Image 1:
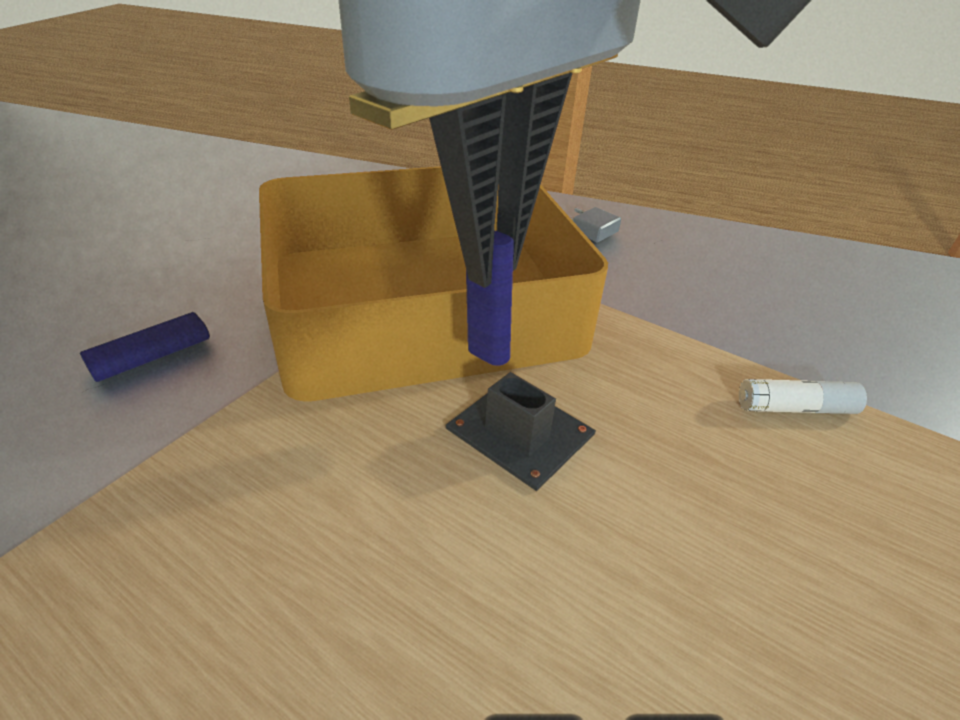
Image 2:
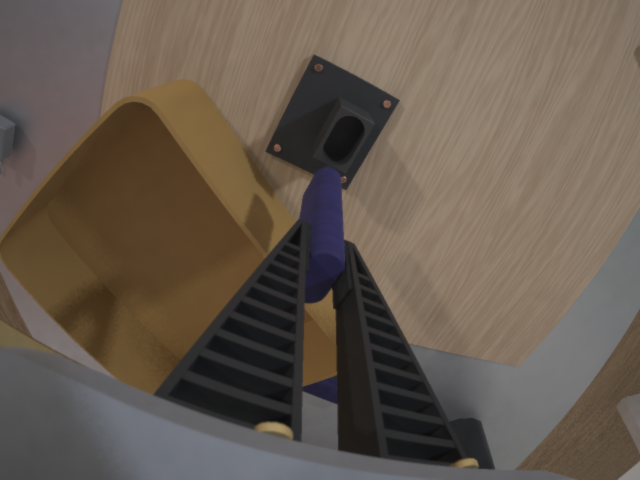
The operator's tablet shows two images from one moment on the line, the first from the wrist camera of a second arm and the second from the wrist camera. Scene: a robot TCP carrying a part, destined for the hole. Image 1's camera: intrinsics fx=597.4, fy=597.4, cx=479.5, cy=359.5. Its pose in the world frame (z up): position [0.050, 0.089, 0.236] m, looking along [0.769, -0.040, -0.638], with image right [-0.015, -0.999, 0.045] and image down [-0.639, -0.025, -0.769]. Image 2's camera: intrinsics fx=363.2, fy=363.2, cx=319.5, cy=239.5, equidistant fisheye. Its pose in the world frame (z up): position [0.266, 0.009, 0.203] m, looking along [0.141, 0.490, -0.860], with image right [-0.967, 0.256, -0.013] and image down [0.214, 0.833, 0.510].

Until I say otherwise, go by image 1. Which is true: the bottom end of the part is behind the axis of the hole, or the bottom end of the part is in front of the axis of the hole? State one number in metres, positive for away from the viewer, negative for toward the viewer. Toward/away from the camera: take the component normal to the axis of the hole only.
0.0132
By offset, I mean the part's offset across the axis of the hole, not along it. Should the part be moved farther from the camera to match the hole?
No
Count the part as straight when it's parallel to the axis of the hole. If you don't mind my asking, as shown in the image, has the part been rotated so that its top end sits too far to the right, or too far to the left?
Its top end sits 3° too far to the left.
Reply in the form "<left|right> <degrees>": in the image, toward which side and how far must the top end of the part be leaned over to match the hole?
right 3
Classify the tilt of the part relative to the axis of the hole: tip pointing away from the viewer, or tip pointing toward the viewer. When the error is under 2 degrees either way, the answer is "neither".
neither
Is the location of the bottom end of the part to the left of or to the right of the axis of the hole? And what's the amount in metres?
Left, 0.0184 m
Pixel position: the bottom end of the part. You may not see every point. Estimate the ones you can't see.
x=488, y=354
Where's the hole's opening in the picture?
x=521, y=392
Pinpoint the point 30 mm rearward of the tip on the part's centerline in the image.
x=488, y=304
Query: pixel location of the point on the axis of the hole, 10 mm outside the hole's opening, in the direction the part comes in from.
x=523, y=377
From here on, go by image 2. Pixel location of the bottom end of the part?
x=321, y=188
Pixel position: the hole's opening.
x=343, y=140
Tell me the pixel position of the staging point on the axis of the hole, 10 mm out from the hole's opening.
x=344, y=146
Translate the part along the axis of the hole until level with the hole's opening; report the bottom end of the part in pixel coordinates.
x=321, y=179
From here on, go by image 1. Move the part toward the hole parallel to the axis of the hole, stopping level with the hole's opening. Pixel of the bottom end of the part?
x=487, y=372
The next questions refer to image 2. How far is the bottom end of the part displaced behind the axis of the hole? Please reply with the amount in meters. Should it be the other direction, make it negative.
0.0194
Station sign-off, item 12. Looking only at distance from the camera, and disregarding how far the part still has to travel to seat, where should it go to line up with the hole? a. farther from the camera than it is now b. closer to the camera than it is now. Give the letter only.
b
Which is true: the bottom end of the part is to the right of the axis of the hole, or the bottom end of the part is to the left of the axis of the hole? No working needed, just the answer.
Left
